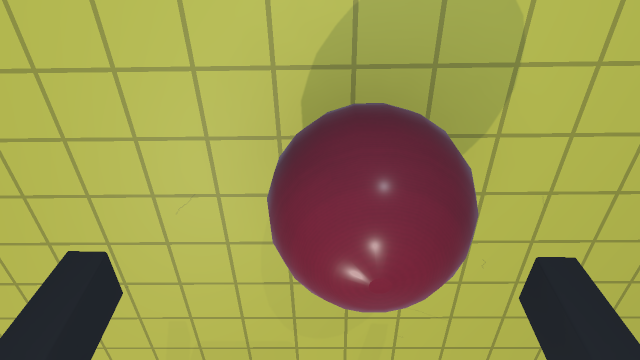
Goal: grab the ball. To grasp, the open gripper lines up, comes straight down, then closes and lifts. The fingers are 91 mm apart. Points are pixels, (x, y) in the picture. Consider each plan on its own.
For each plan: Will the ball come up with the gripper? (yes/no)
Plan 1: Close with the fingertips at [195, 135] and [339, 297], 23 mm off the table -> no
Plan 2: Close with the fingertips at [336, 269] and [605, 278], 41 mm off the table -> no
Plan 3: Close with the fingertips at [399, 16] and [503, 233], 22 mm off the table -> no
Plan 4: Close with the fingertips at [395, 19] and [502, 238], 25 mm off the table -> no
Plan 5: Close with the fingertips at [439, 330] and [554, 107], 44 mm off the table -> no
